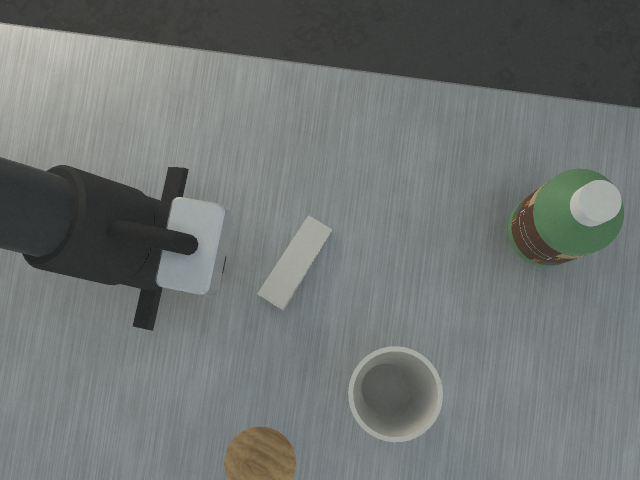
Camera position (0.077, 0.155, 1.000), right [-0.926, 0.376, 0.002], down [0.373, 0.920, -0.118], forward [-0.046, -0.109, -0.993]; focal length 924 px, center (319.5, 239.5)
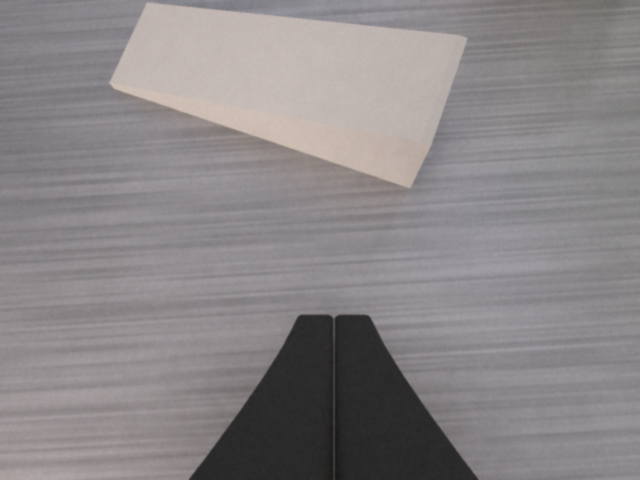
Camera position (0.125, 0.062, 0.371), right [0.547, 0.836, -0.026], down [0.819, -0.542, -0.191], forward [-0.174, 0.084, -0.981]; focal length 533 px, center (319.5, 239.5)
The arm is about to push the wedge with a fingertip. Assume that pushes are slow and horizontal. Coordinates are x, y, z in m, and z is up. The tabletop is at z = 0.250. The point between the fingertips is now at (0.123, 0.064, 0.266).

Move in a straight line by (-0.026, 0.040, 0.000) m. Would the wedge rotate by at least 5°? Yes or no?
Yes
